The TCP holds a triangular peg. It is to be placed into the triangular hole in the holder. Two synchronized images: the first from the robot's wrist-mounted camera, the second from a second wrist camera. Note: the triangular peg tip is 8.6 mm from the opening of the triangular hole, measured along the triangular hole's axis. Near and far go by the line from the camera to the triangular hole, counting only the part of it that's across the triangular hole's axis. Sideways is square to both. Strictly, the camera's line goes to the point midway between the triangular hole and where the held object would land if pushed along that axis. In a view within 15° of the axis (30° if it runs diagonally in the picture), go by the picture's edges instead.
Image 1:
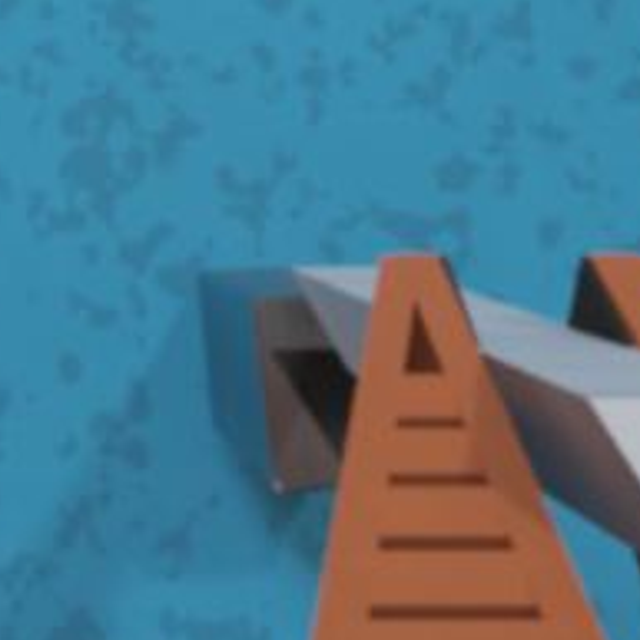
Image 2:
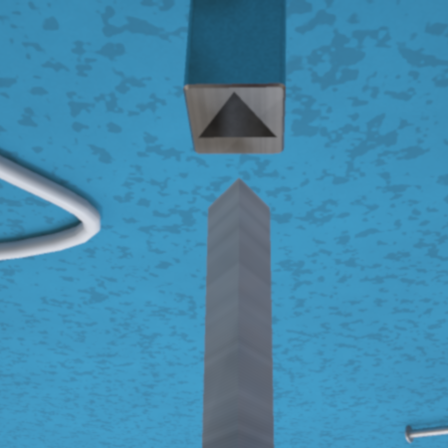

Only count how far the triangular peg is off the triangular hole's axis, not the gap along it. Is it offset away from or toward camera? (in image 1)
Toward
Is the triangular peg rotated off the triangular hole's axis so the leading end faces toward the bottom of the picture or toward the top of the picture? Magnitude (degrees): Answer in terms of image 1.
1.1° up
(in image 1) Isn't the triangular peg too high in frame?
Yes
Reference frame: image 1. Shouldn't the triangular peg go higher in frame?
No
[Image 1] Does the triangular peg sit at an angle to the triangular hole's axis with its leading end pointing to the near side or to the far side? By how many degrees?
1.1° to the far side
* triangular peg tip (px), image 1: (343, 300)
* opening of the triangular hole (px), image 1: (337, 389)
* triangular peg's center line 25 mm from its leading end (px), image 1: (415, 334)
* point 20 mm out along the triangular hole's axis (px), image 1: (395, 423)
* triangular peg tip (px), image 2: (239, 198)
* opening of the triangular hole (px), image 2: (236, 123)
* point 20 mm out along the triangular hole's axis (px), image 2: (232, 232)
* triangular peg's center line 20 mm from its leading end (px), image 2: (238, 307)
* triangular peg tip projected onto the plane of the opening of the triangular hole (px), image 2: (240, 155)
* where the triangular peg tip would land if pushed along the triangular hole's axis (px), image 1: (321, 292)
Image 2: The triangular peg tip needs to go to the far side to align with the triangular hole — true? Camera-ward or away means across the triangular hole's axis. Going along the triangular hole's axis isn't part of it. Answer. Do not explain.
no
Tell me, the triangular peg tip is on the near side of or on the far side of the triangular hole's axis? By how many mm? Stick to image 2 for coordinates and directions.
9 mm to the far side
